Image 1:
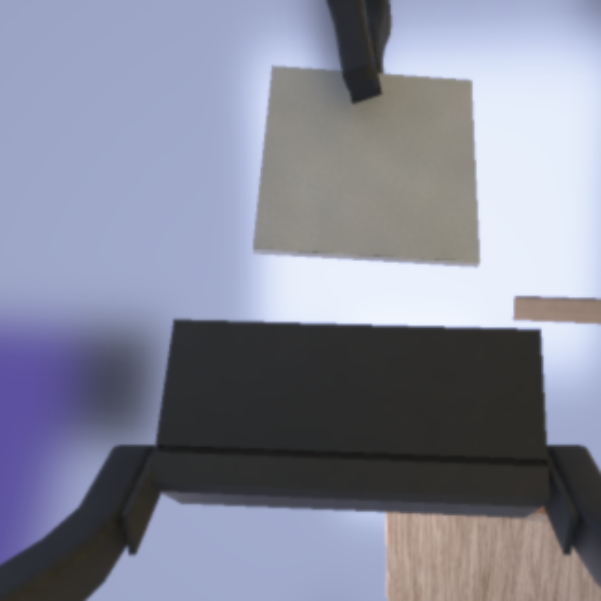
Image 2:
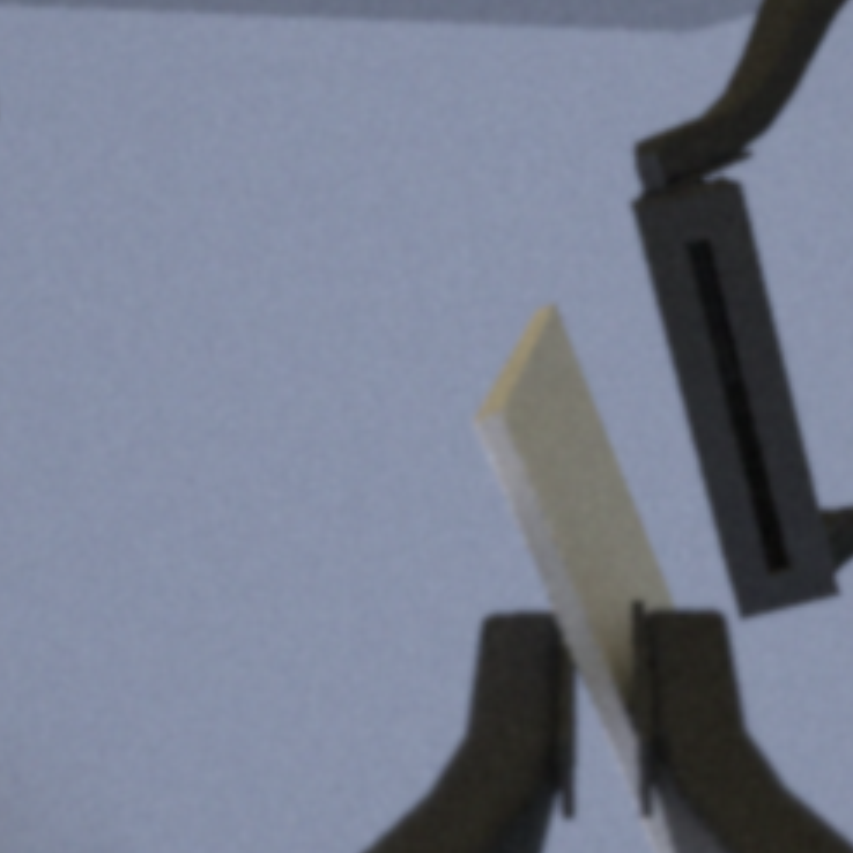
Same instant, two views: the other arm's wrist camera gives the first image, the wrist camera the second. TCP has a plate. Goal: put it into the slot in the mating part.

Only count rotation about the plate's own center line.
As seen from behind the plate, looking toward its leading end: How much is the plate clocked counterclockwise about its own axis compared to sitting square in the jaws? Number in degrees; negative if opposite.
20
